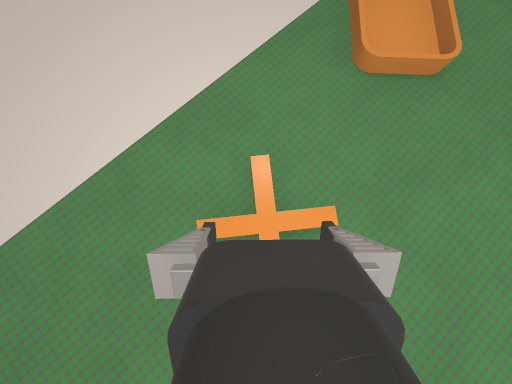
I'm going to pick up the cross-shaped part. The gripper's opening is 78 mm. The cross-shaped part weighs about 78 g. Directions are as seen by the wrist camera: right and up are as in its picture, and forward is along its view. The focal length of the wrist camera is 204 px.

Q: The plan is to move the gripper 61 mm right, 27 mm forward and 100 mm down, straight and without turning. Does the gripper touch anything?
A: No

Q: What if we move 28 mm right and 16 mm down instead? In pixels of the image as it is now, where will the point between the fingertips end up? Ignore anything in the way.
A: (305, 253)

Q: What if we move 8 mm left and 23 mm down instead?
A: (258, 263)

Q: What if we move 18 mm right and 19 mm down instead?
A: (292, 257)

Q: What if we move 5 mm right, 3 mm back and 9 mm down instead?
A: (275, 245)

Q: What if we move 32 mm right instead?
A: (311, 231)

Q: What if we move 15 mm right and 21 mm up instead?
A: (288, 203)

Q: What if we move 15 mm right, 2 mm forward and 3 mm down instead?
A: (287, 235)
